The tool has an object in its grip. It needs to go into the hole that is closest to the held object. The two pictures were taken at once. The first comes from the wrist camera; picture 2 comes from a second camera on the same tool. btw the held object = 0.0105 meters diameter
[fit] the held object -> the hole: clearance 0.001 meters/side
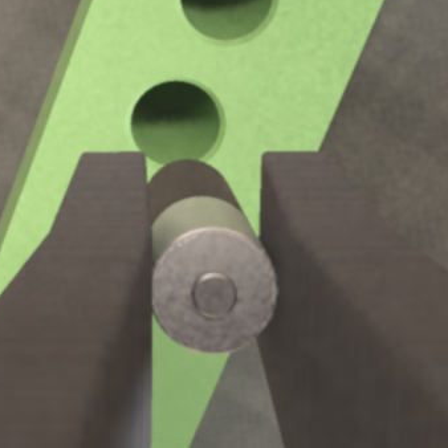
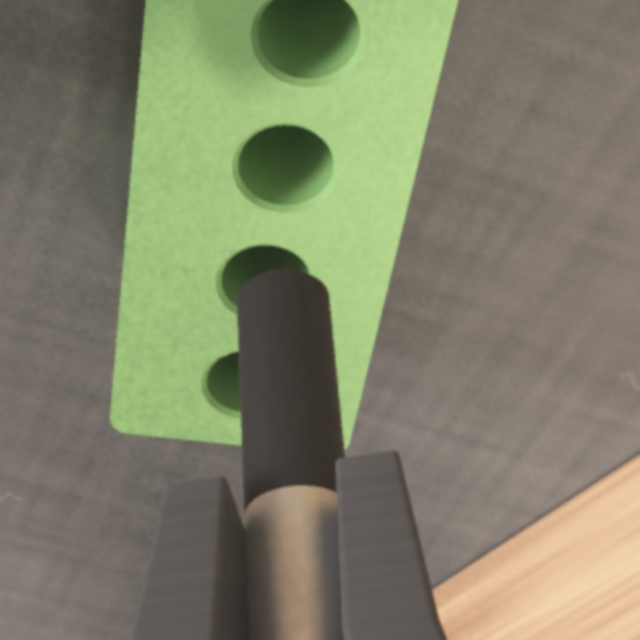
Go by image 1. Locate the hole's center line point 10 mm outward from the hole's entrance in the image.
(179, 147)
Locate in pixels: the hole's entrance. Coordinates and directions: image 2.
(285, 168)
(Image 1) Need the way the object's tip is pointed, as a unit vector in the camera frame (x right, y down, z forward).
[0.05, -0.07, 1.00]
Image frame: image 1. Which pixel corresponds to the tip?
(187, 203)
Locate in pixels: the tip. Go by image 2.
(283, 297)
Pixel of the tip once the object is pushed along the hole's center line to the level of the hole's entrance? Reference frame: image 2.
(284, 161)
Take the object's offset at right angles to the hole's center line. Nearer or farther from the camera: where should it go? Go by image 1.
nearer
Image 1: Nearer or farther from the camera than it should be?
farther
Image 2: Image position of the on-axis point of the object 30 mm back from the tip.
(298, 533)
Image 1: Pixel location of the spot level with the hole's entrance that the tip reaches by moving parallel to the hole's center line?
(175, 132)
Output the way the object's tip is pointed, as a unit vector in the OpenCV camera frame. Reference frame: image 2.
[-0.05, -0.74, 0.67]
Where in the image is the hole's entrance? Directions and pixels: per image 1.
(175, 125)
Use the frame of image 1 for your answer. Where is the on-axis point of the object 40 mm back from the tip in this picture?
(210, 280)
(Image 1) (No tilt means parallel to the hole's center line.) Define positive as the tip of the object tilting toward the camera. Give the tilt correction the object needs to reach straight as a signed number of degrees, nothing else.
11
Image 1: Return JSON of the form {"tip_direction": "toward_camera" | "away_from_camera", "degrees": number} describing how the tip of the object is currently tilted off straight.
{"tip_direction": "away_from_camera", "degrees": 11}
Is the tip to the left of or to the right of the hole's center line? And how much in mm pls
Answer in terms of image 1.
0 mm
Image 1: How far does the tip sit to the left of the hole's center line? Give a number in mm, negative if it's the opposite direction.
0
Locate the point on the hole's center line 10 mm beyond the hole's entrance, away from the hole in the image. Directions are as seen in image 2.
(285, 213)
